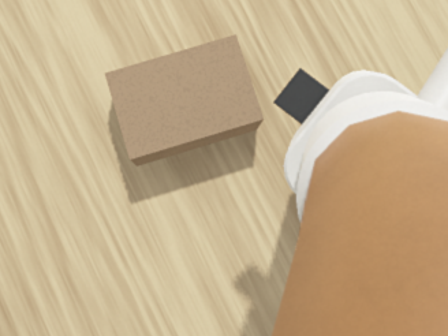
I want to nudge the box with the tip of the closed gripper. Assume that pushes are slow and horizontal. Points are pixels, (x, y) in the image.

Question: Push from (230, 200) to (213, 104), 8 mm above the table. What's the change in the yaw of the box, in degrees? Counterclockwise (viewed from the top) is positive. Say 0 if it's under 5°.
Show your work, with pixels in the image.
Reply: In the image, it goes mostly up.
The center of mass is at (184, 103).
The push's line passes right of the center of mass.
Pushing up, right of the center of mass, turns it counterclockwise.
Answer: 30
